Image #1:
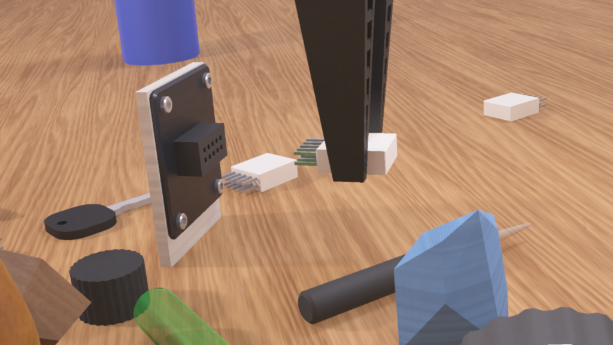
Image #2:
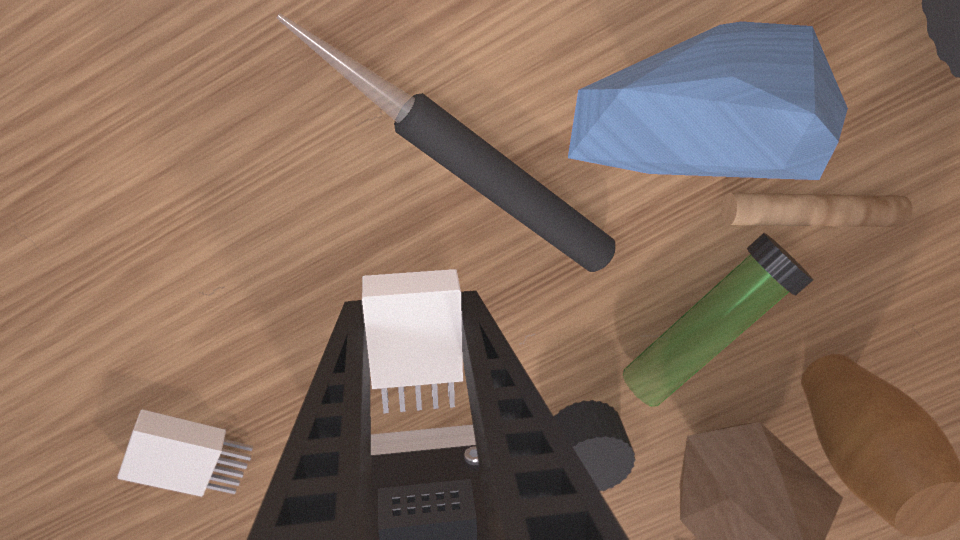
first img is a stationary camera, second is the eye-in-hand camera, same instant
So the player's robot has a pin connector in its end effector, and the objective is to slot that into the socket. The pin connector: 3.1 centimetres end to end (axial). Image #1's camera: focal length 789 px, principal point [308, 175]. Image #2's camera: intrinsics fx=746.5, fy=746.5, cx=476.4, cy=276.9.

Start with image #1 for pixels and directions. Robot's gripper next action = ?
It's lined up and straight, so push it straight in.

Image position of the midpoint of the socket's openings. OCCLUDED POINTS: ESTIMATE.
[213, 149]

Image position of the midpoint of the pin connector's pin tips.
[300, 151]

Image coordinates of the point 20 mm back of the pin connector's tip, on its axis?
[359, 153]

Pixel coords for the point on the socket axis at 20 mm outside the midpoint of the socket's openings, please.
[267, 150]

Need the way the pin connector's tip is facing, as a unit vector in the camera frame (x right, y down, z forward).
[-0.96, -0.04, 0.29]

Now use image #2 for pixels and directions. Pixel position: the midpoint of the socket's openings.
[426, 503]

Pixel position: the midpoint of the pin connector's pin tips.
[418, 402]

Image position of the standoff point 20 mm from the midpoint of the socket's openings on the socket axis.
[421, 442]

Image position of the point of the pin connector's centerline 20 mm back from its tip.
[413, 327]

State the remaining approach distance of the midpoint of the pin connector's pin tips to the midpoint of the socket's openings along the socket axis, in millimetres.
32 mm

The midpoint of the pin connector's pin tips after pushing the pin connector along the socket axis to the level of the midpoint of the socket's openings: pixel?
[426, 503]

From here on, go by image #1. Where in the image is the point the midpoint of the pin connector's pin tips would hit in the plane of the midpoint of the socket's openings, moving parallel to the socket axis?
[213, 149]
